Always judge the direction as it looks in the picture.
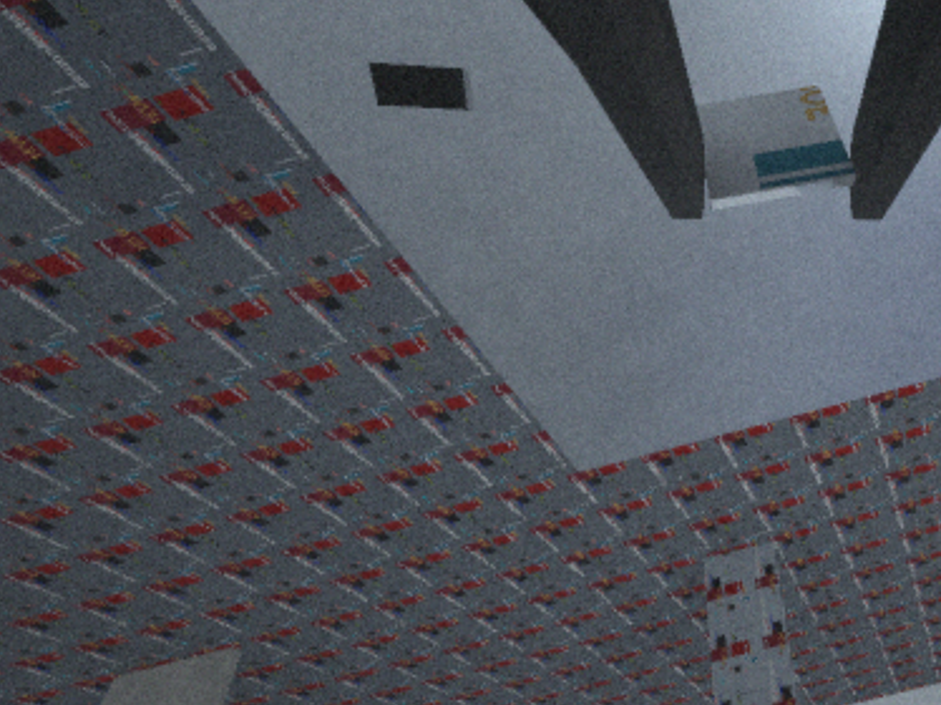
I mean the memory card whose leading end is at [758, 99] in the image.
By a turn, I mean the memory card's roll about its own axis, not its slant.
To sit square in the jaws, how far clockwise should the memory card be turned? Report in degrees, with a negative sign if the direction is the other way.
+6
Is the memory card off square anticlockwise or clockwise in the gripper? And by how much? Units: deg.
6 degrees anticlockwise
